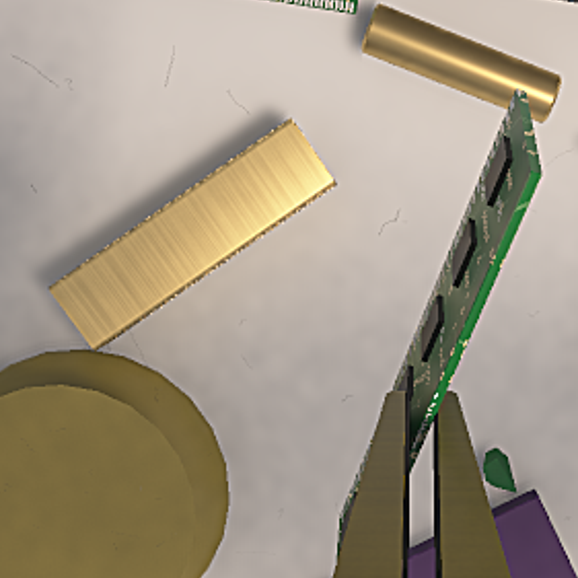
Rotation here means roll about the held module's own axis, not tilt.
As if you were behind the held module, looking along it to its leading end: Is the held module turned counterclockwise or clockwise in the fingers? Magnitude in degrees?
20° clockwise
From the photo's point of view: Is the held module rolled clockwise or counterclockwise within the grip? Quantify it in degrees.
20° clockwise
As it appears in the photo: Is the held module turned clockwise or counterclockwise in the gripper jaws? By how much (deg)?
20° clockwise
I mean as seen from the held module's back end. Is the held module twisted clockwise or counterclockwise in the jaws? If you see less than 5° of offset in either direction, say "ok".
Clockwise
